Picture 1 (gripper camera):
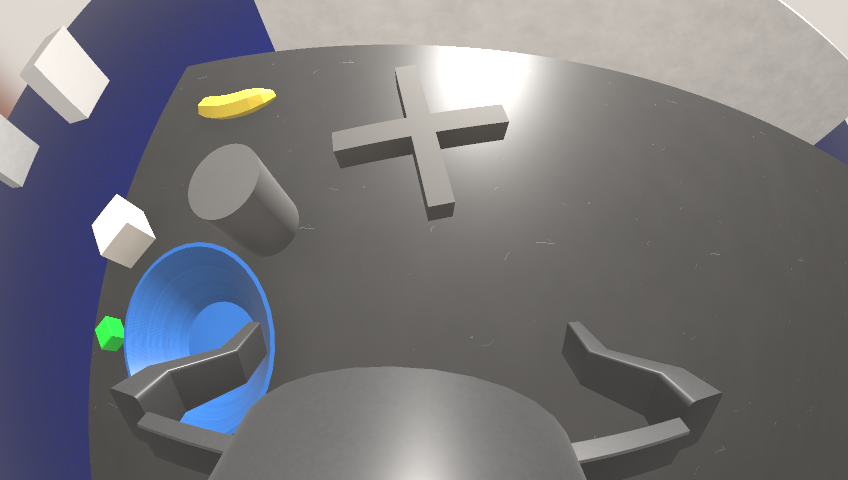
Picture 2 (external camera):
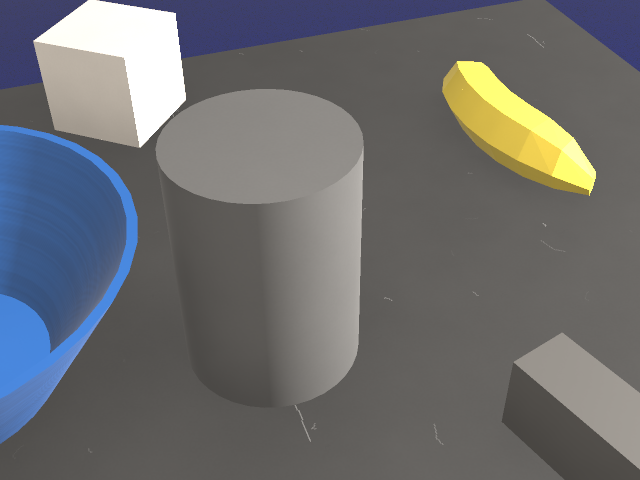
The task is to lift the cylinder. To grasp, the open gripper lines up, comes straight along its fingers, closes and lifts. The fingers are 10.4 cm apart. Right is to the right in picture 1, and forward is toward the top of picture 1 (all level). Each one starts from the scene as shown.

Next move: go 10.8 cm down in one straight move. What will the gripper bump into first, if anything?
Nothing

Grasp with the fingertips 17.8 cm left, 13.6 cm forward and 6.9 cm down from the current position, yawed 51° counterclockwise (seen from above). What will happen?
The fingers miss it, and close on air.

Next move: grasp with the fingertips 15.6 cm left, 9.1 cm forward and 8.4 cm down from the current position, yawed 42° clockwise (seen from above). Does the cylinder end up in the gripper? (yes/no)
no

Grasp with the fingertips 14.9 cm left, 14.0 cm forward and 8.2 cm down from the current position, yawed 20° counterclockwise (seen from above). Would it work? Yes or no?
No

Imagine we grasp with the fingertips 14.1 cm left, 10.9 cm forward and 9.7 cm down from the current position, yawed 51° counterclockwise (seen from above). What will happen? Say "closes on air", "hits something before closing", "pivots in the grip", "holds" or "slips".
holds
